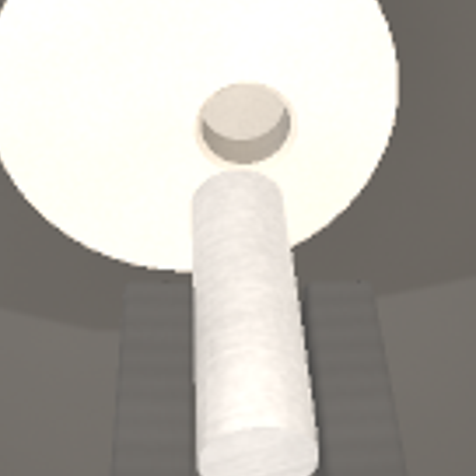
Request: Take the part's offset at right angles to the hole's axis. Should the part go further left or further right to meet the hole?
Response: right

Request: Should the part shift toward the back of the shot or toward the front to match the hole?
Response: Toward the front

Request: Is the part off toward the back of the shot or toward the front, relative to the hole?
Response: Toward the back

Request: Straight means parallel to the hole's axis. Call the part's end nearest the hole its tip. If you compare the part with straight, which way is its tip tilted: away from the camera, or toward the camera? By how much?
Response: Toward the camera, 9.0 degrees
